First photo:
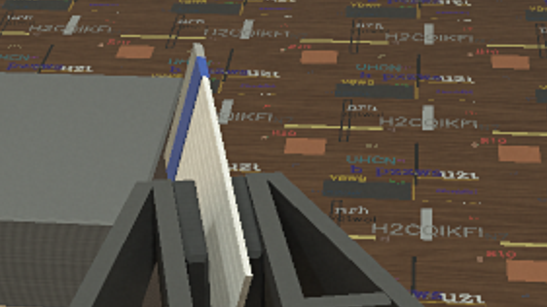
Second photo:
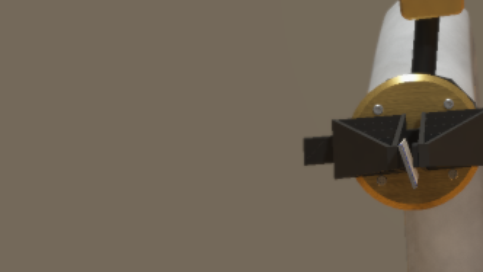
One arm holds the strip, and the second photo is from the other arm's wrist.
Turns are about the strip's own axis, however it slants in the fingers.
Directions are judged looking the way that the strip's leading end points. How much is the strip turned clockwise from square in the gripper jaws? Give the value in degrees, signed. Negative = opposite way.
16.3
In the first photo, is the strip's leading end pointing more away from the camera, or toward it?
Away
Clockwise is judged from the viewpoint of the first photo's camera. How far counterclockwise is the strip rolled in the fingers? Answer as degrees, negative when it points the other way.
-16.3
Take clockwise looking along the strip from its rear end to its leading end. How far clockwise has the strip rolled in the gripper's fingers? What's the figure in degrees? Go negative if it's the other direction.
16.3
